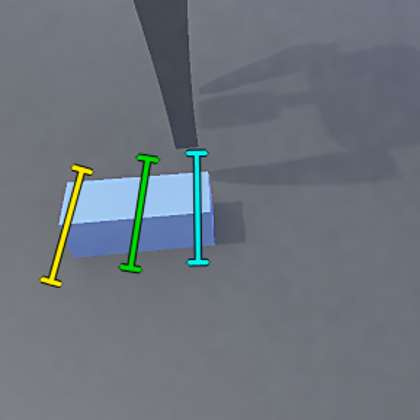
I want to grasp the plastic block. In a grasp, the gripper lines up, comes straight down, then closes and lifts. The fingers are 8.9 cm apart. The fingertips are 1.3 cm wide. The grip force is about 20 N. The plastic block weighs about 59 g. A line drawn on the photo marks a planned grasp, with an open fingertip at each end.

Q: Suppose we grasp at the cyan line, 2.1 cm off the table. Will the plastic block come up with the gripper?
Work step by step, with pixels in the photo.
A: Open fingertips: (196, 153) and (198, 262)
Way in: clear.
The fingers overlap it by 0.3 cm from their tips.
Width at the pads: 3.3 cm
Once gripped, the pads press on it head-on.
Weight: about 59 g
Center of mass: (141, 214), 3.2 cm horizontally from the middle of where it's gripped
The pads can hold that.
Answer: Yes.
